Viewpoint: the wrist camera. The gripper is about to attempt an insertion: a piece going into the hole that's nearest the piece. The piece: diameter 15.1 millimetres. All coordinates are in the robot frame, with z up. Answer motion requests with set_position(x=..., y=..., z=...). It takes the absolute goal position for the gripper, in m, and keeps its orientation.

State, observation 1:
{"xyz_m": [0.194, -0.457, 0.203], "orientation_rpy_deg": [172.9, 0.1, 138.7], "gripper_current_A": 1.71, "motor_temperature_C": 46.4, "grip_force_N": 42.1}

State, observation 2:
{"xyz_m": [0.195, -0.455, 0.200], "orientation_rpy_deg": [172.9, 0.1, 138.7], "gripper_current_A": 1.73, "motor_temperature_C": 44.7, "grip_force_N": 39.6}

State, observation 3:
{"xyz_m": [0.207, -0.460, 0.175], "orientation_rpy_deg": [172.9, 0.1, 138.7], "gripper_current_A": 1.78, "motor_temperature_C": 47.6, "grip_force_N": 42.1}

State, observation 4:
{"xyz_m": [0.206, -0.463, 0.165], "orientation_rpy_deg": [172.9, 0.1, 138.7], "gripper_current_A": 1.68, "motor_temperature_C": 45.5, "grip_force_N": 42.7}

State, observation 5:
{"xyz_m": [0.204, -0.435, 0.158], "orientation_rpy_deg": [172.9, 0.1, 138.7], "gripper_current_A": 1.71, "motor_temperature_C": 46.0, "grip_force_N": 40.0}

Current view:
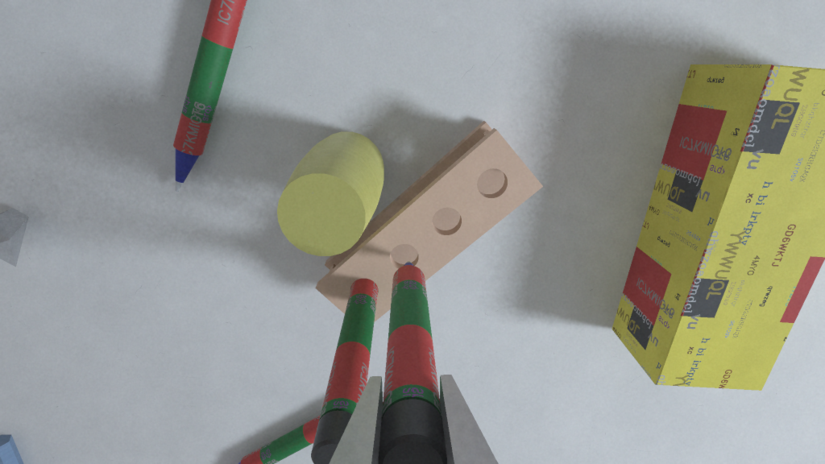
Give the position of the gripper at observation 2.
[0.195, -0.455, 0.200]

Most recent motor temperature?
46.0 C

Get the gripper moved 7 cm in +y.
set_position(x=0.204, y=-0.365, z=0.158)
